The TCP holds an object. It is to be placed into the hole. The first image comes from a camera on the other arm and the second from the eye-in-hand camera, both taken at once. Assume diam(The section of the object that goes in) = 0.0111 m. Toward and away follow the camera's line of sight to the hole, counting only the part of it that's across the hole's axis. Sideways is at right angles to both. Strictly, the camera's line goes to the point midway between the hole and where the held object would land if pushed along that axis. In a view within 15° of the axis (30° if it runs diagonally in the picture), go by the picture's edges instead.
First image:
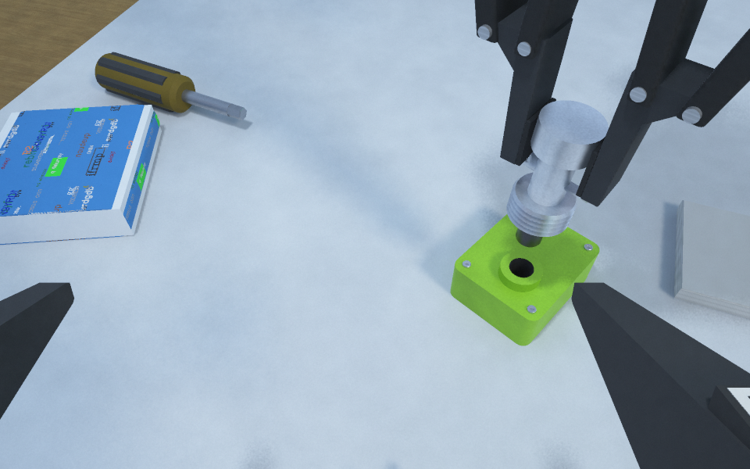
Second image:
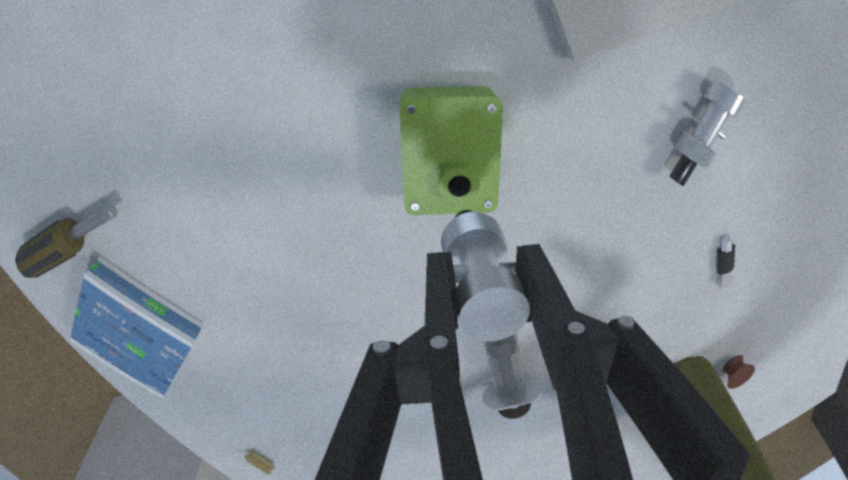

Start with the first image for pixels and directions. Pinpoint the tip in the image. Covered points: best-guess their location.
[528, 237]
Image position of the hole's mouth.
[521, 267]
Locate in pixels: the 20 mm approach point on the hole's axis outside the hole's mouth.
[530, 240]
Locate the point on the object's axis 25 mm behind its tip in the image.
[543, 198]
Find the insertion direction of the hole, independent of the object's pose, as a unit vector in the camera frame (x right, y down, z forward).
[0.01, 0.65, 0.76]
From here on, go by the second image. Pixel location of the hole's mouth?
[459, 186]
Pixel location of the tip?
[465, 220]
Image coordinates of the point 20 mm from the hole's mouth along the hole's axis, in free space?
[464, 204]
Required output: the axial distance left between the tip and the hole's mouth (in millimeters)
26.2
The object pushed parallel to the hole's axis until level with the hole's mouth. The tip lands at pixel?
[459, 194]
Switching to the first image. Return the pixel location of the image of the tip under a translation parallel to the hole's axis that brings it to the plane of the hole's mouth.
[516, 273]
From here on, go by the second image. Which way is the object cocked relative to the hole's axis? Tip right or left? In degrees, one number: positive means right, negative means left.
-2
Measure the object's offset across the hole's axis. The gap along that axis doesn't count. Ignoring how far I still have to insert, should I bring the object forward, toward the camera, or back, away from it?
I should bring it forward.
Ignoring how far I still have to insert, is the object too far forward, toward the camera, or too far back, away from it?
It's too far back.
